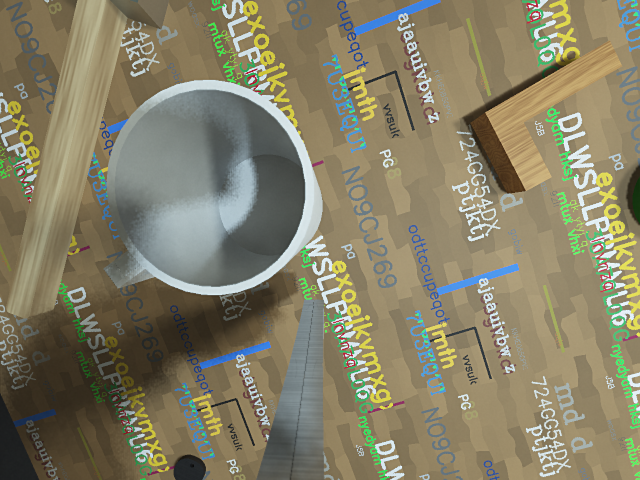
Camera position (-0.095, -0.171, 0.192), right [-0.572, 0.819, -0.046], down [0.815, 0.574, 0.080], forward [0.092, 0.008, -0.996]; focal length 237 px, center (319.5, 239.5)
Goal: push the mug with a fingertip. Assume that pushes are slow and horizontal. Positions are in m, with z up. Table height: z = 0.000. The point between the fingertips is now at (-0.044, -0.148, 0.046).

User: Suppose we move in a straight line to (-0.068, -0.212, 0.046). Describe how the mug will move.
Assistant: It slides along with almost no turn.

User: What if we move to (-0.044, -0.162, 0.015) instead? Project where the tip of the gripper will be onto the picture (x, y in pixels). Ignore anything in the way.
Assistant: (301, 282)

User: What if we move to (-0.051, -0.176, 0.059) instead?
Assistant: (279, 280)

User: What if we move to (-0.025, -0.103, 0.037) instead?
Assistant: (353, 363)

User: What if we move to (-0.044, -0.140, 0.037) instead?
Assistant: (324, 310)

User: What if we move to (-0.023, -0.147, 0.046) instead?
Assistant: (297, 334)

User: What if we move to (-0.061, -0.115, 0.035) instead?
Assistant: (369, 309)
